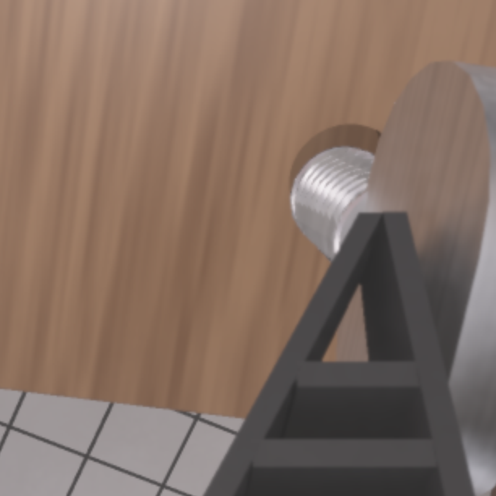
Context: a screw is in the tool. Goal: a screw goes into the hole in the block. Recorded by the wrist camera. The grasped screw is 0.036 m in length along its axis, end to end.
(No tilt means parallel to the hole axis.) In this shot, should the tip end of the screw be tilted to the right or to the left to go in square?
It should be tilted to the right.
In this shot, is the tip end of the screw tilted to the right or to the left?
It's tilted to the left.
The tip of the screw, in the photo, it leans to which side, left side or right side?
left
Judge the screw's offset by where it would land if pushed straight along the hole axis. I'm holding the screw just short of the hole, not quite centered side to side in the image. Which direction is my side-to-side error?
Leftward.
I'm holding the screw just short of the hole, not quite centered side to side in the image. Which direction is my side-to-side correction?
Rightward.
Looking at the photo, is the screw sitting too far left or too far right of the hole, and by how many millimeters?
Too far left, 0.7 mm
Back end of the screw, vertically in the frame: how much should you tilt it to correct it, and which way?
2°, down
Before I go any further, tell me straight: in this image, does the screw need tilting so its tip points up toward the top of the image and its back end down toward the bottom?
Yes
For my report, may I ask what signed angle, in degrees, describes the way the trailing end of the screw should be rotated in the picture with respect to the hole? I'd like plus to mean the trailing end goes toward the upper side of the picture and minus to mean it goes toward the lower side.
-2°
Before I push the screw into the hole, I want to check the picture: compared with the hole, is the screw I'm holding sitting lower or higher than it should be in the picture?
lower
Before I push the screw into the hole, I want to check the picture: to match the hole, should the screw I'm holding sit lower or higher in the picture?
higher
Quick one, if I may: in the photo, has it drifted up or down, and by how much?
Down, 1.3 mm
